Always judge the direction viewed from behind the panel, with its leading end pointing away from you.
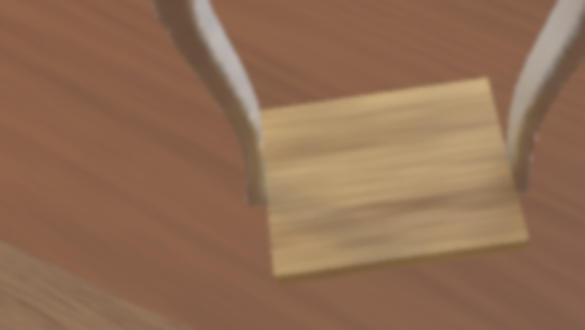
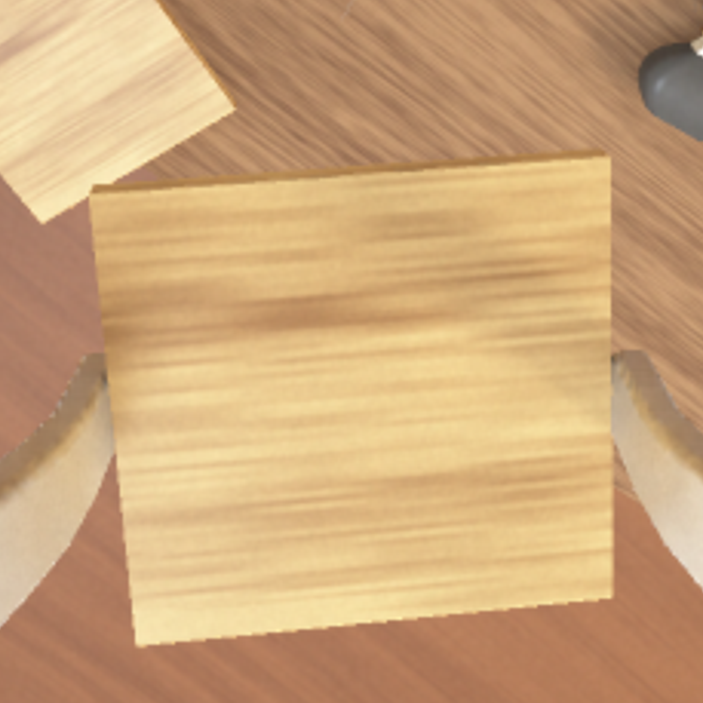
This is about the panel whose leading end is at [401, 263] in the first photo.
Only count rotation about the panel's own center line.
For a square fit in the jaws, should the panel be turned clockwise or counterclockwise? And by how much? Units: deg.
counterclockwise, 5.4°

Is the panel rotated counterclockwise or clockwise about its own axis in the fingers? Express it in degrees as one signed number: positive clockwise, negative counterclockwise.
5.4
